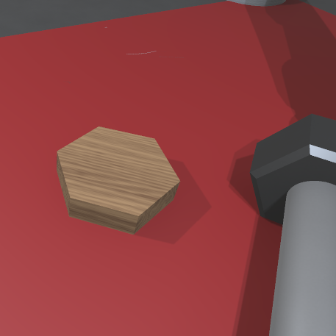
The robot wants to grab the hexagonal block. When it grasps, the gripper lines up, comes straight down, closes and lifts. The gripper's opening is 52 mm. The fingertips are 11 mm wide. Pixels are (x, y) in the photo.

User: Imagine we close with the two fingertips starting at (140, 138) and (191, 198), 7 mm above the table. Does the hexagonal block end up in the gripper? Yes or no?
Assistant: No
